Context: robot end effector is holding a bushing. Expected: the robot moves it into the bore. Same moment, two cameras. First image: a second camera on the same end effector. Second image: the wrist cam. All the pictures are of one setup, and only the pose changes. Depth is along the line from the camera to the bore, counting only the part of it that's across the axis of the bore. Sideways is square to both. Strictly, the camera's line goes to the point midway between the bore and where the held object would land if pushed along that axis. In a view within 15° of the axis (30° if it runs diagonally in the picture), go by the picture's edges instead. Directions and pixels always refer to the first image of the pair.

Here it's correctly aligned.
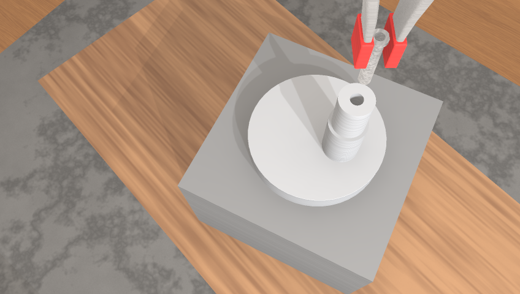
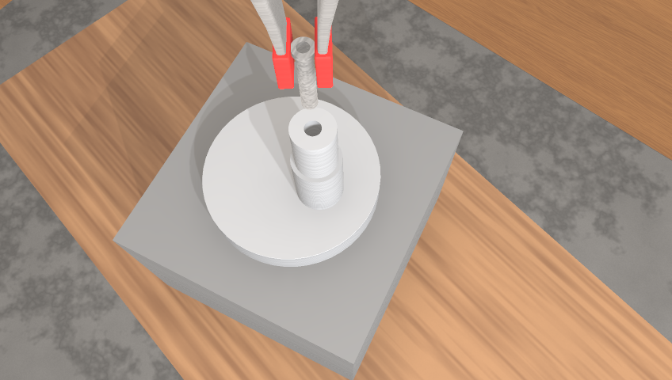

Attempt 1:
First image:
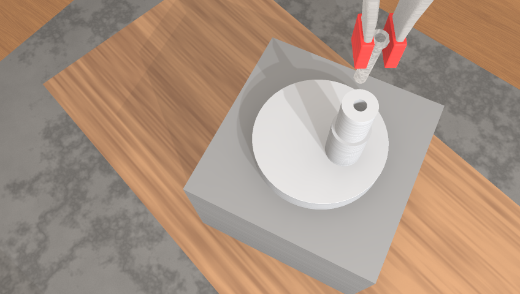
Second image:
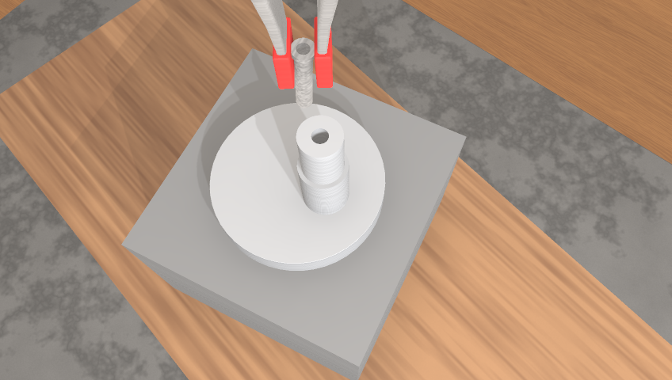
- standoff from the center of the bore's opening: 25.6 mm

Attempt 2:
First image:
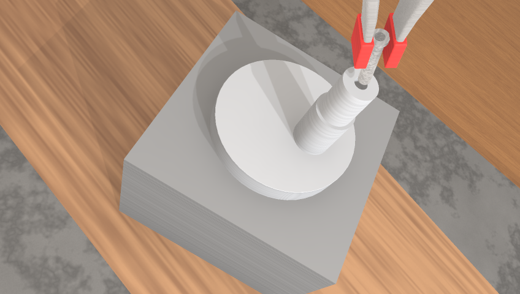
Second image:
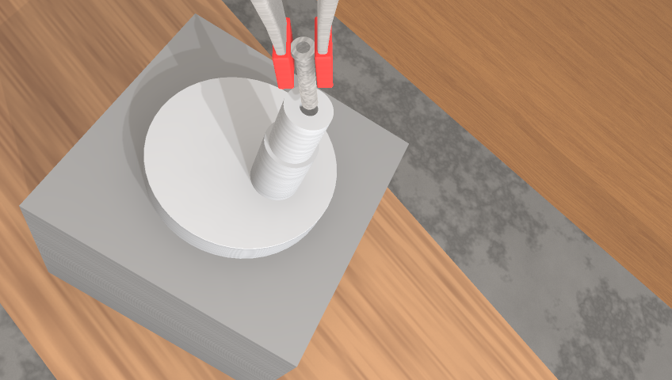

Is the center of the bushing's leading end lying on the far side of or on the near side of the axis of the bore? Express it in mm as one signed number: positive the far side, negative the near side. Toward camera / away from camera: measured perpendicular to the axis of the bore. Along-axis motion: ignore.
-1.3
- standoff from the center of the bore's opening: 4.8 mm

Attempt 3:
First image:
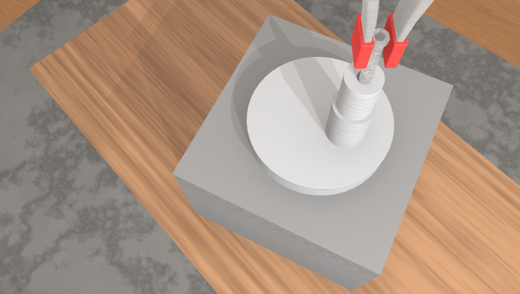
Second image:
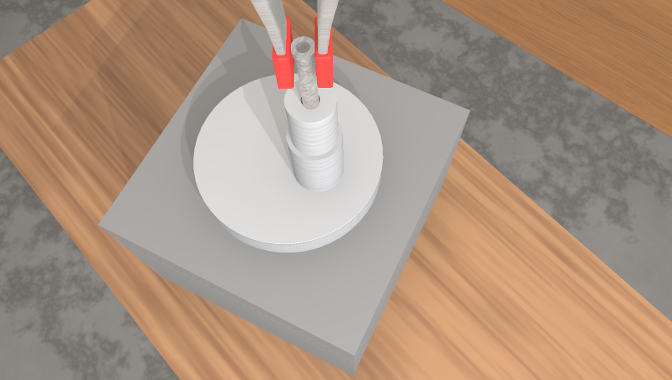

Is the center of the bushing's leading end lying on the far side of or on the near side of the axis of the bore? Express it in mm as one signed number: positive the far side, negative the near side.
-1.5
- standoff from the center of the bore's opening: 0.5 mm

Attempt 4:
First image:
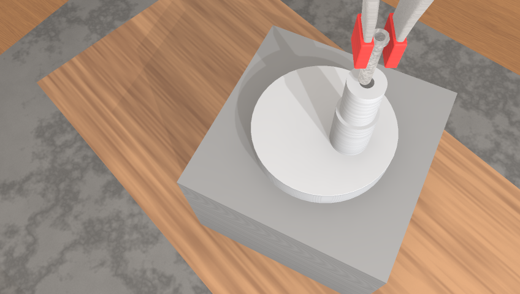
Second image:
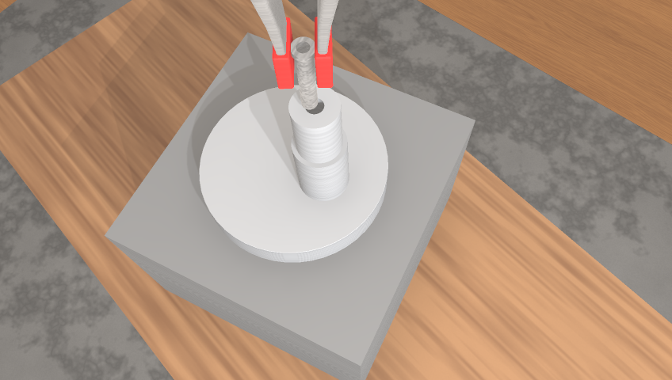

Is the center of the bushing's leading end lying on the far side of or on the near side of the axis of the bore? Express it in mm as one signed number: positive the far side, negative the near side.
-0.6
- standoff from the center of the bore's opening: 2.5 mm

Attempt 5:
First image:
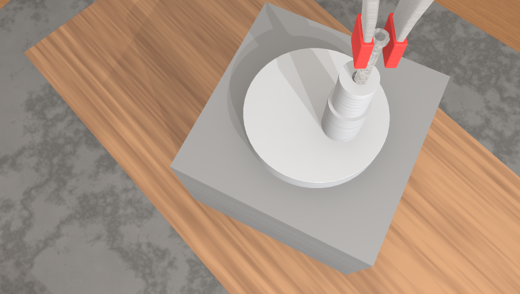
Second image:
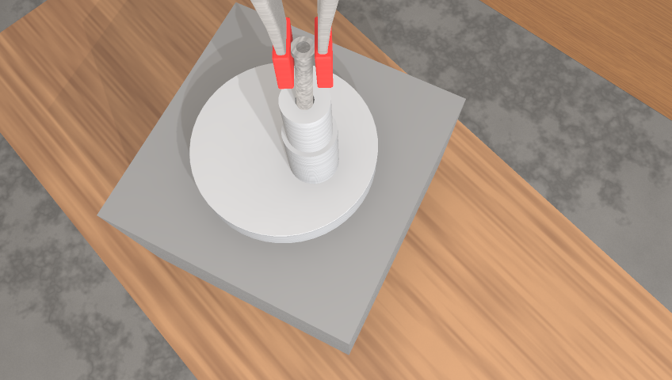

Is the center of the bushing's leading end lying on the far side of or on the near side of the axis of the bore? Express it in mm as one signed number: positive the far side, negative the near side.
-1.6
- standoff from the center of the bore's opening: 1.0 mm
